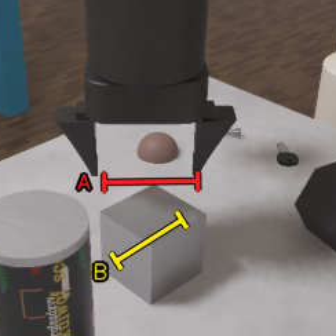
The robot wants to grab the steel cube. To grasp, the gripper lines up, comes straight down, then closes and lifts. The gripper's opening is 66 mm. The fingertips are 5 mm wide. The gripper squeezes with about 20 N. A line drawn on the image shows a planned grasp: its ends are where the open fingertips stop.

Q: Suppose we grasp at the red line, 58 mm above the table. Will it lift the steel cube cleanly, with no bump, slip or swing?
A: No
